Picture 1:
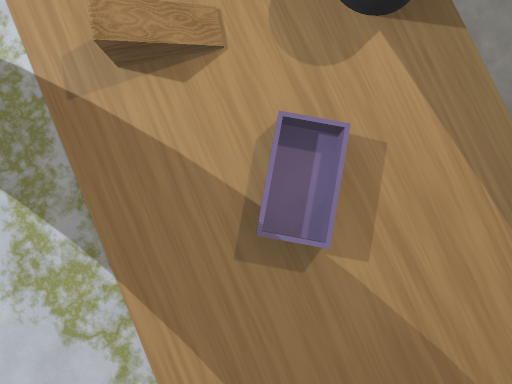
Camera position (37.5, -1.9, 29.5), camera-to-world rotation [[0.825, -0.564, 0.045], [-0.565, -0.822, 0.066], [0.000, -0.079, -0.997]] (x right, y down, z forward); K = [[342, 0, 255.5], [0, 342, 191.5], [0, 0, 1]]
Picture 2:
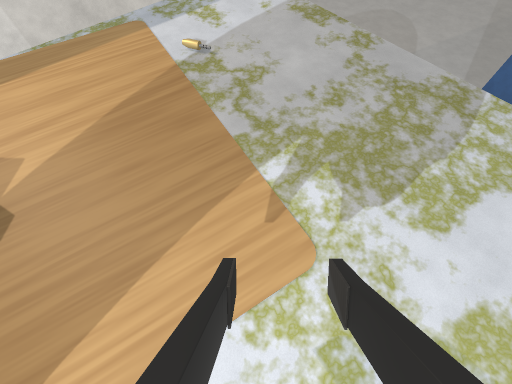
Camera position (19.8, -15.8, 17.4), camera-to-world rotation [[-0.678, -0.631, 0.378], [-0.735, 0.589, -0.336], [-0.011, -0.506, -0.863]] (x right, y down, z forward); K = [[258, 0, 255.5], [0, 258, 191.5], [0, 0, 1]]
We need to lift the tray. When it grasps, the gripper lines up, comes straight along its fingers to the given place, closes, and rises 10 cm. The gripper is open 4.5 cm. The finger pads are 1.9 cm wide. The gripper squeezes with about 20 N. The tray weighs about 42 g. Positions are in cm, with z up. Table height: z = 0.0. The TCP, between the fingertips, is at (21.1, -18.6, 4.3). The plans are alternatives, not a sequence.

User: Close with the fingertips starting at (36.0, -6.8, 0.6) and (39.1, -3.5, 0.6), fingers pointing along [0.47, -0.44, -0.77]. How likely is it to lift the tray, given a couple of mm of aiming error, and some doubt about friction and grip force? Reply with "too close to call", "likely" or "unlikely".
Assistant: unlikely

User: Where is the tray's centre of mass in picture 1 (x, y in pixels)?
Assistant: (301, 181)

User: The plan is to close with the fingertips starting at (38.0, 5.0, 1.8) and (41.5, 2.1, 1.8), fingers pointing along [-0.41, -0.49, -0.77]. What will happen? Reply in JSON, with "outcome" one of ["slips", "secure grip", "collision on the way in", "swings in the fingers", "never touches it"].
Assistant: {"outcome": "collision on the way in"}

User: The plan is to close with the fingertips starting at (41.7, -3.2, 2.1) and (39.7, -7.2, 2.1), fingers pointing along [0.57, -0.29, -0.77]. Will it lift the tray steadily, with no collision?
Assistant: Yes.

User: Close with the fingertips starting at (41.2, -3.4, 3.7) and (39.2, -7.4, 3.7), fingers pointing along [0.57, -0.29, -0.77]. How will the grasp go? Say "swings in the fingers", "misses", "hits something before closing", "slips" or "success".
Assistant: misses

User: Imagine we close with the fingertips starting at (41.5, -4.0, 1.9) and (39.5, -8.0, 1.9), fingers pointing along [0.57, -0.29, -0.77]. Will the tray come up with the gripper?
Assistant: Yes

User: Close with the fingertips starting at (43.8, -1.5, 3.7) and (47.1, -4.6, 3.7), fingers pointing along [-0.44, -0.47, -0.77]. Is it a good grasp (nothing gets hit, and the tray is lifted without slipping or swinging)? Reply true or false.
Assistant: false

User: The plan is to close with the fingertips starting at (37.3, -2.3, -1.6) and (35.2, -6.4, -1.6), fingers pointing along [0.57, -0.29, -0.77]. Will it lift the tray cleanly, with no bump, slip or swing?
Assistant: No.

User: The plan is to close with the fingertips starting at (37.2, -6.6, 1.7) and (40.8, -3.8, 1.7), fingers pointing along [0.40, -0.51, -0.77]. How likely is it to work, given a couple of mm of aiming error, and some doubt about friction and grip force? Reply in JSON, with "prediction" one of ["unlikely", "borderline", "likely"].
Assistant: {"prediction": "likely"}
